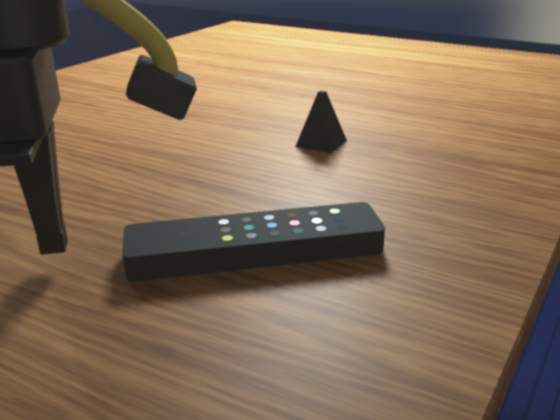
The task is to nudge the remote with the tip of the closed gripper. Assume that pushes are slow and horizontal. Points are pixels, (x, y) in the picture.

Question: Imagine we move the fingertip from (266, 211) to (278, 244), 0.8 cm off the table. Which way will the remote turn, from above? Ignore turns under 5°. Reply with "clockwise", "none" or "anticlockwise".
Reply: clockwise
